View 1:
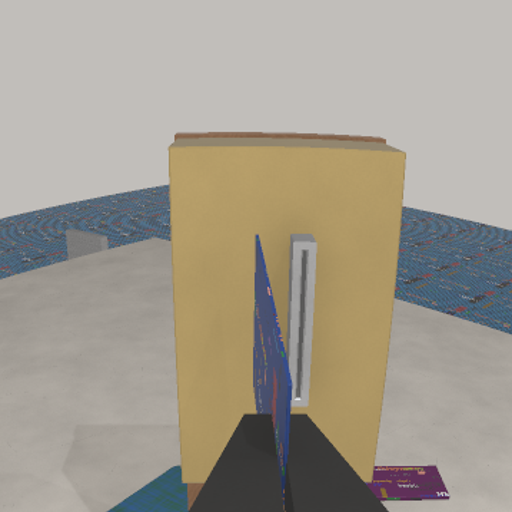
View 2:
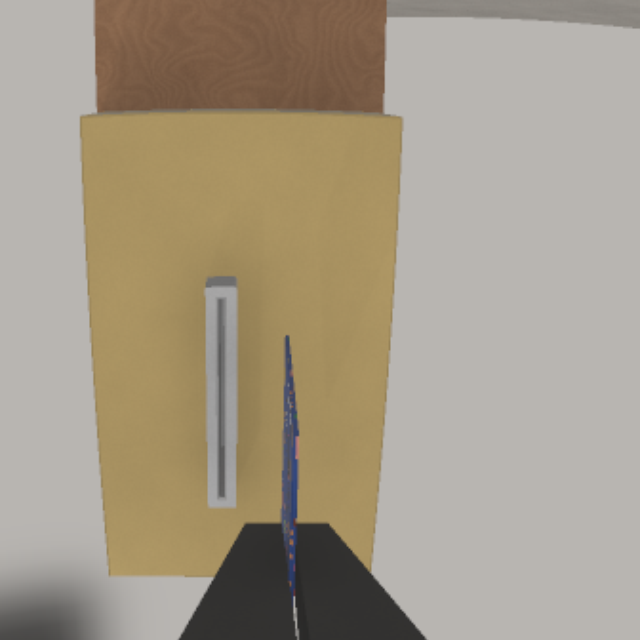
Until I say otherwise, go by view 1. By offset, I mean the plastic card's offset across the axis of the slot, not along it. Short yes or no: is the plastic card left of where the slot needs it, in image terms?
Yes
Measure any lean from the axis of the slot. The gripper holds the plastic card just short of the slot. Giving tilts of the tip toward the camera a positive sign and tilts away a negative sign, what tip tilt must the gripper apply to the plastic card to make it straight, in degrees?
-7°
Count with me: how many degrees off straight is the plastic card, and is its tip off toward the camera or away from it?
7 degrees, toward the camera.
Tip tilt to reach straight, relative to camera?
7° away from the camera.
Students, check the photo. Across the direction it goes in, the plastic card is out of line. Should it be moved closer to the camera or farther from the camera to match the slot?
Farther
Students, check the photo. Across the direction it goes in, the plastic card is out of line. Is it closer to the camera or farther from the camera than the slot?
Closer
